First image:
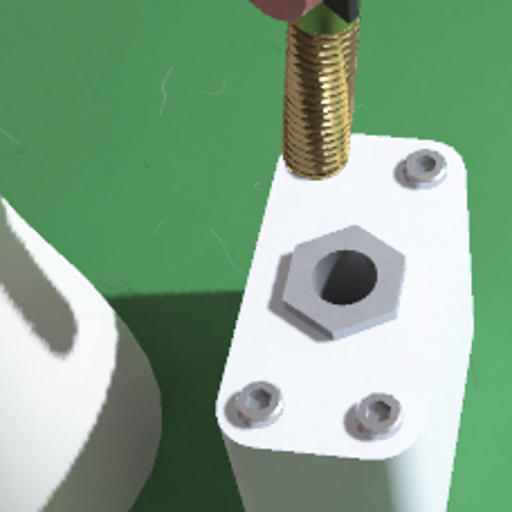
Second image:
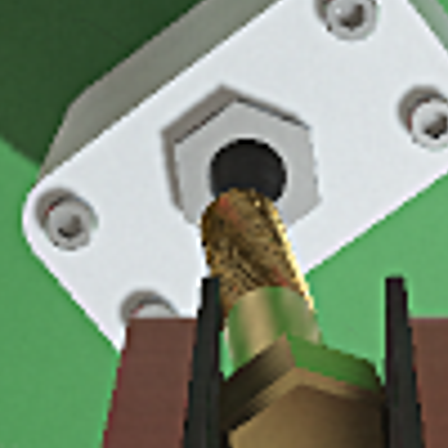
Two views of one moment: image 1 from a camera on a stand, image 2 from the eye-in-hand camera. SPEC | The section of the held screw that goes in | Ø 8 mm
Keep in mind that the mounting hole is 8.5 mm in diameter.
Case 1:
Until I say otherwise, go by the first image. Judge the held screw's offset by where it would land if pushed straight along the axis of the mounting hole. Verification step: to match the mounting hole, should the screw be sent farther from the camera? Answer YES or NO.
NO
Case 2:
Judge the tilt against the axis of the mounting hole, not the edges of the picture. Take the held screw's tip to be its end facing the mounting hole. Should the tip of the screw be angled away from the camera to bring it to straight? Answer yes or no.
yes
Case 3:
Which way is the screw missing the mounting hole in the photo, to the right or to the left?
It's missing it to the left.
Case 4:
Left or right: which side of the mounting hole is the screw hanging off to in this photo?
left
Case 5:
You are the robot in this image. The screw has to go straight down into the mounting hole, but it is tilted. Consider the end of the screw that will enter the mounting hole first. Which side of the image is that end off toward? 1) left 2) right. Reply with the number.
1
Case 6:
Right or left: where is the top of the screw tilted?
right
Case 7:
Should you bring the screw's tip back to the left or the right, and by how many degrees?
The right, 8°
